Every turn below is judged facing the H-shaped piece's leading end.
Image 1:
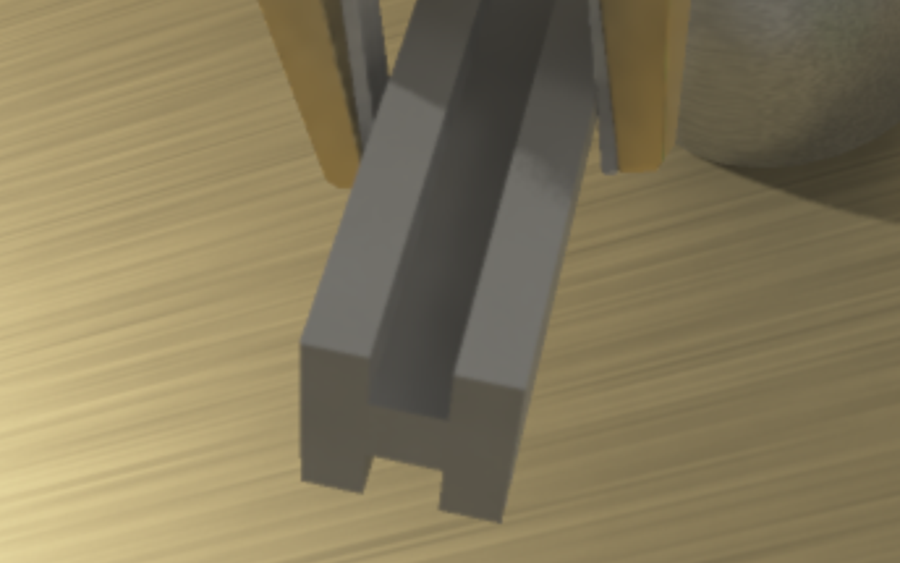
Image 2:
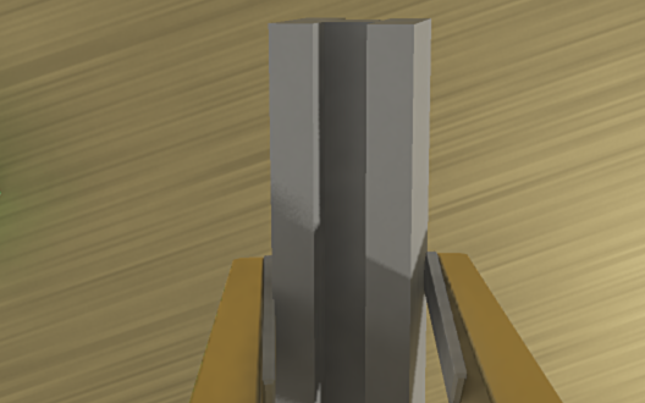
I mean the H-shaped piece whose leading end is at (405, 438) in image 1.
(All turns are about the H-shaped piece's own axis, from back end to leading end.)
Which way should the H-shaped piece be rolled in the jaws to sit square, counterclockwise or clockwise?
counterclockwise
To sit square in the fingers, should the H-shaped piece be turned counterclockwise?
yes
